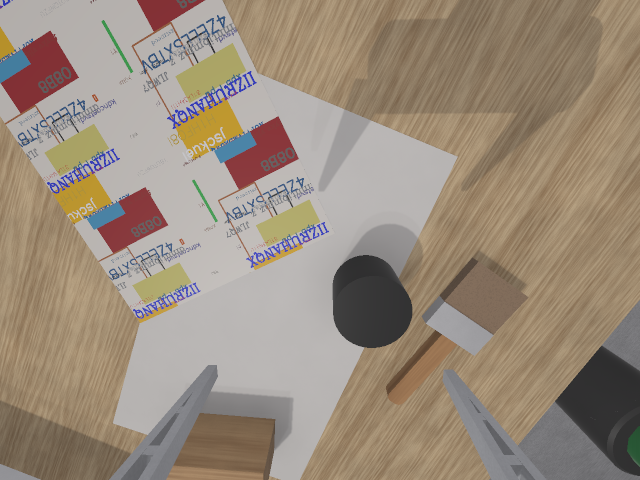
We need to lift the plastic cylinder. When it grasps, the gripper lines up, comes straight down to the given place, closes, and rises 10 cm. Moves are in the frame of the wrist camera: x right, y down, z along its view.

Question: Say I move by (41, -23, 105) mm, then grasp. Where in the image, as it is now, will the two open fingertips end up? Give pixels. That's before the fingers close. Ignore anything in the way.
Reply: (309, 288) and (441, 289)

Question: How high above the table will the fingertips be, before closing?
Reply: 30 mm

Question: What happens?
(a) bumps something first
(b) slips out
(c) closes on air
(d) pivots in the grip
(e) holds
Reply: e

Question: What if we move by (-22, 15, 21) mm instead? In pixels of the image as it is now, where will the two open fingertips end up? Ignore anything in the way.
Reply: (190, 381) and (387, 385)

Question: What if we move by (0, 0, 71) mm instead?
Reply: (250, 328) and (402, 330)

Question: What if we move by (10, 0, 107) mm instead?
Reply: (272, 316) and (402, 317)

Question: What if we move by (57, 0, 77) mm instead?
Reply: (330, 326) and (479, 328)

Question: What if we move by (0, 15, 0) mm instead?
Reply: (217, 402) and (443, 407)

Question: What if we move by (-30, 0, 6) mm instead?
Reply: (162, 365) and (377, 369)

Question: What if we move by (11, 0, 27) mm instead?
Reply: (252, 350) and (443, 353)
